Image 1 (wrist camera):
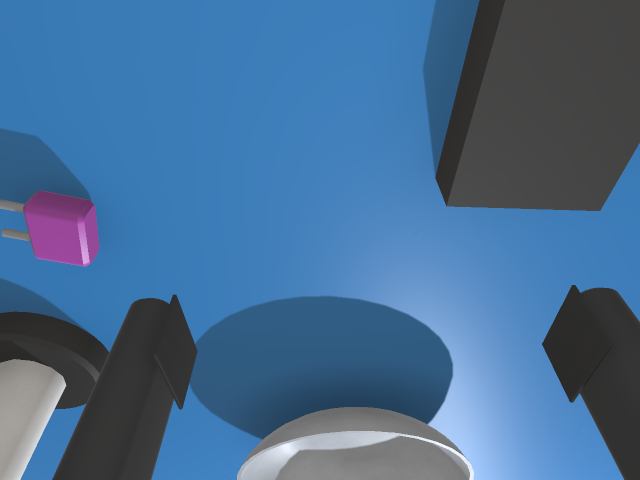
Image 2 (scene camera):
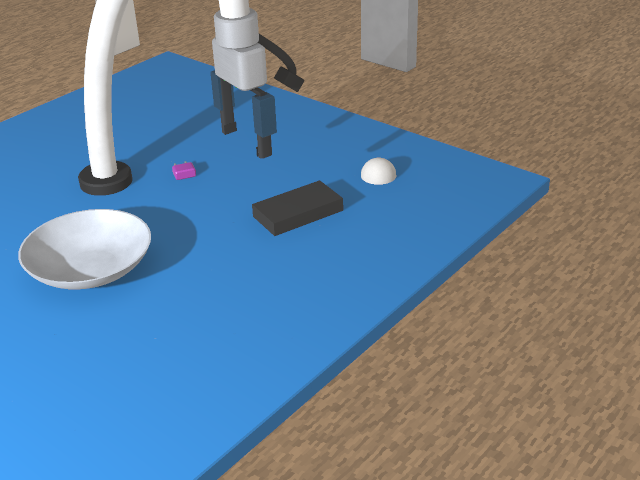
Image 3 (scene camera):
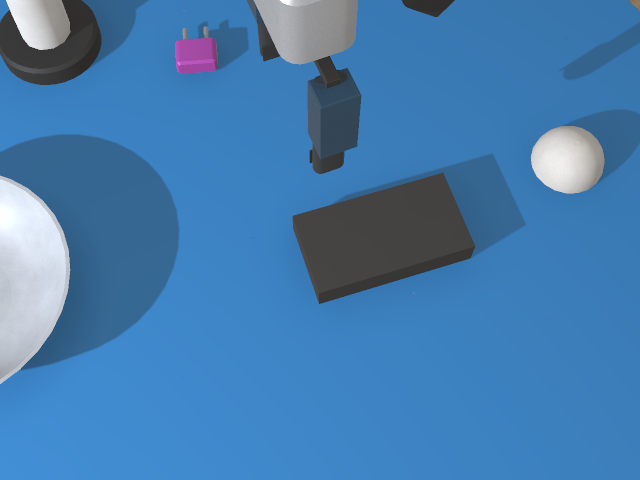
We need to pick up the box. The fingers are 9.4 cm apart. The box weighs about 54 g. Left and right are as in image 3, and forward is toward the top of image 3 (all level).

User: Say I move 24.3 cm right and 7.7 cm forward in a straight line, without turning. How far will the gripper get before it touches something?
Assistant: All the way
